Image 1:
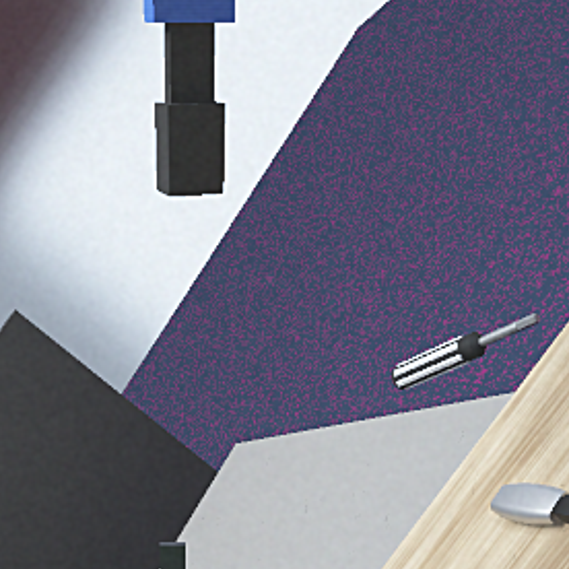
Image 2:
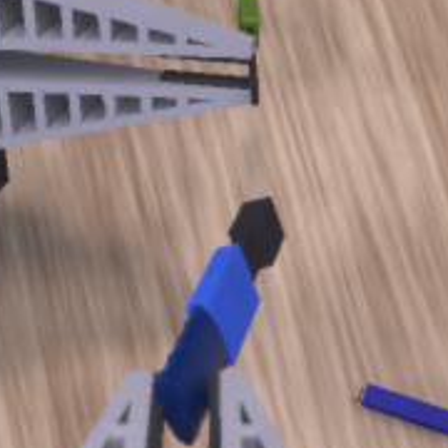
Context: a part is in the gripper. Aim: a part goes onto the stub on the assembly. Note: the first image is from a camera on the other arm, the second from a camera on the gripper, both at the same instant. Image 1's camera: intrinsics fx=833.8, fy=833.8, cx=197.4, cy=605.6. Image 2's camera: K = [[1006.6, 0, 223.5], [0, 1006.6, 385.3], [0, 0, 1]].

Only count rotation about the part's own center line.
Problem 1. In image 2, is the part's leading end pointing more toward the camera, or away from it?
away
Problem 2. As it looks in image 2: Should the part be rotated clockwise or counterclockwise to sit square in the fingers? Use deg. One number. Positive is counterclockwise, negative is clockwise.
-21
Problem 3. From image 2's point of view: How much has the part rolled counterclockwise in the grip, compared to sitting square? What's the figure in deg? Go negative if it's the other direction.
21
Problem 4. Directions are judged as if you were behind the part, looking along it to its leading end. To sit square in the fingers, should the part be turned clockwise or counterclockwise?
clockwise
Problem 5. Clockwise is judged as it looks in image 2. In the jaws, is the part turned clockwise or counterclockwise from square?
counterclockwise
